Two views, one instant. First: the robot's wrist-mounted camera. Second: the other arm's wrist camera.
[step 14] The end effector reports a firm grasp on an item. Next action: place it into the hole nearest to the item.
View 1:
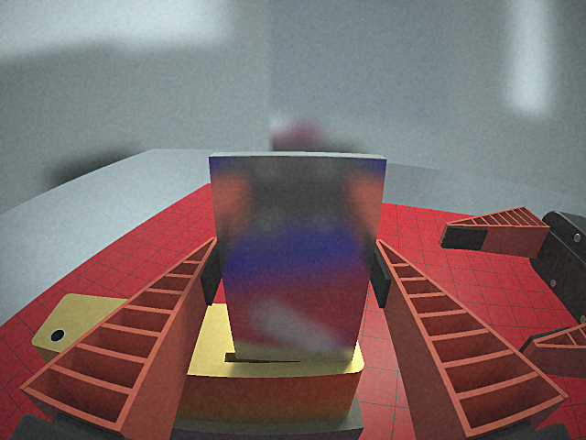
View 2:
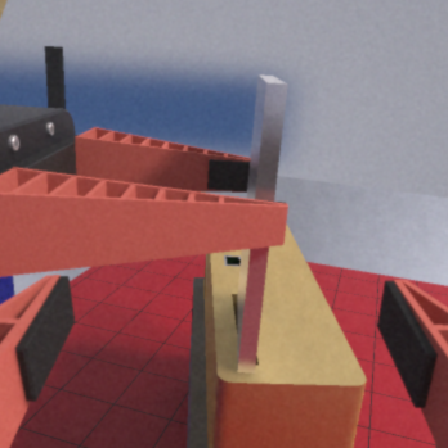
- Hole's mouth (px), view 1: [282, 357]
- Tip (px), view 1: [294, 356]
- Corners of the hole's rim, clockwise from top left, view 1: [225, 352], [339, 349], [341, 359], [224, 362]
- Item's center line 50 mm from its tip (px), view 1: [295, 277]
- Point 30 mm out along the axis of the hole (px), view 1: [281, 315]
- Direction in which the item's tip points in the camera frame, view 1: [-0.01, 0.91, 0.42]
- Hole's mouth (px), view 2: [243, 324]
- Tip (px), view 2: [244, 331]
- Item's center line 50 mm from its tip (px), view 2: [256, 214]
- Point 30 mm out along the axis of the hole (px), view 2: [249, 258]
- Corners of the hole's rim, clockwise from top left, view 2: [231, 293], [245, 294], [258, 365], [241, 364]
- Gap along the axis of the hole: 0.2 mm
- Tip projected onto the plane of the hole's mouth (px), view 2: [244, 331]
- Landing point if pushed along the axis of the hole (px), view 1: [294, 357]
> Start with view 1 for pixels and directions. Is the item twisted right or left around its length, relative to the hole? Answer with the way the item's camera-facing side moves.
Left
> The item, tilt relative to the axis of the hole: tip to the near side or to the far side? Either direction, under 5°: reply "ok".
ok
